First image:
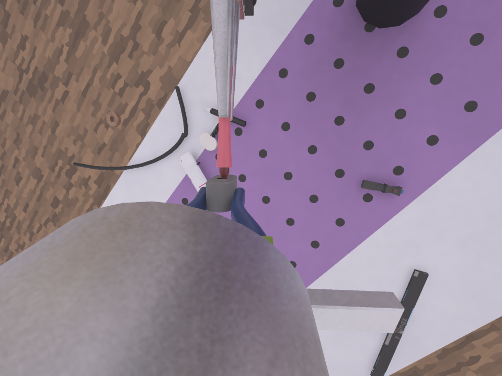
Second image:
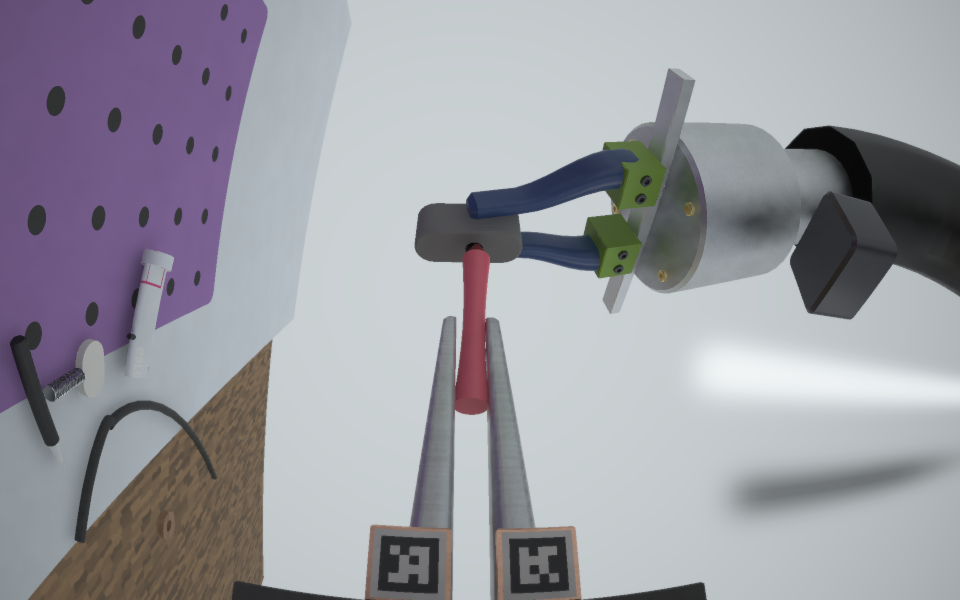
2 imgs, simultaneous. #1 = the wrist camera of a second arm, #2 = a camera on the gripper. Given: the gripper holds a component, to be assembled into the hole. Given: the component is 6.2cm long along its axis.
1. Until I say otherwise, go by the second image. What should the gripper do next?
Swing the component's back end 2° to the right, pivoting on its tip. Shift the component 0.9 mm to the left and 1.4 mm further from the camera. Then slide it straight in.
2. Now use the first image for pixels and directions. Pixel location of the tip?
(224,178)
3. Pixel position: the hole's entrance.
(222,178)
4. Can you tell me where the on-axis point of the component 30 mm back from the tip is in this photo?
(224,126)
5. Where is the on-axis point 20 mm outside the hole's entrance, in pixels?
(221,144)
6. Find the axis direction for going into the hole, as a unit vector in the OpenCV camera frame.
[-0.02, 0.98, 0.18]
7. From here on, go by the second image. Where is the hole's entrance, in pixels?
(474,249)
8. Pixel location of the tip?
(476,246)
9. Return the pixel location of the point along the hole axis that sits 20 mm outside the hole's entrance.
(474,291)
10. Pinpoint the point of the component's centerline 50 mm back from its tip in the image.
(472,368)
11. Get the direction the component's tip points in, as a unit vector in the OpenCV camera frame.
[0.04, -0.73, 0.69]
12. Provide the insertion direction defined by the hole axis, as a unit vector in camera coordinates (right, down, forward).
[0.00, -0.73, 0.68]
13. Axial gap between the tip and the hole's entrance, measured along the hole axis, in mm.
0.2 mm
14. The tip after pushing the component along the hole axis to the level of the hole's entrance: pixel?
(476,246)
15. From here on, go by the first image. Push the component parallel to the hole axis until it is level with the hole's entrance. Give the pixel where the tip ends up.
(224,178)
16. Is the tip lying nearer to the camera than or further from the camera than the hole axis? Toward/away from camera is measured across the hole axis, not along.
nearer
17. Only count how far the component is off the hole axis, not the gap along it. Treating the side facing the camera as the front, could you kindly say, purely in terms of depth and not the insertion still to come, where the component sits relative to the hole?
In front of it
